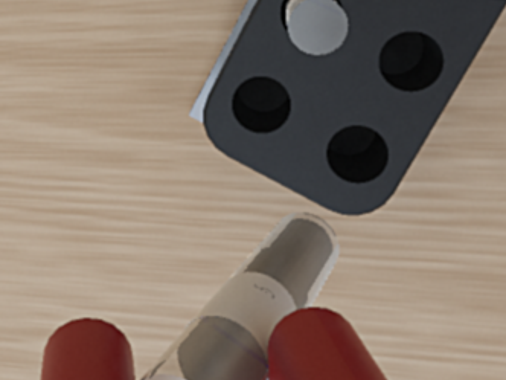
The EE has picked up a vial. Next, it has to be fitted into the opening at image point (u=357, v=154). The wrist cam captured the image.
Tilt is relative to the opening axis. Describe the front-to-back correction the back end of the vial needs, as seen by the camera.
Leaning away from the camera
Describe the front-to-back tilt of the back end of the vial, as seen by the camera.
Leaning toward the camera
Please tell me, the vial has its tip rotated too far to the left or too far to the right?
Too far to the right.
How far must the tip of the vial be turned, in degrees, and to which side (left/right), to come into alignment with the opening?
14 degrees, left
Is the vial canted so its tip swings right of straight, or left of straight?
Right
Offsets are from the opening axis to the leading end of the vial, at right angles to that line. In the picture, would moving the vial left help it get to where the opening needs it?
No
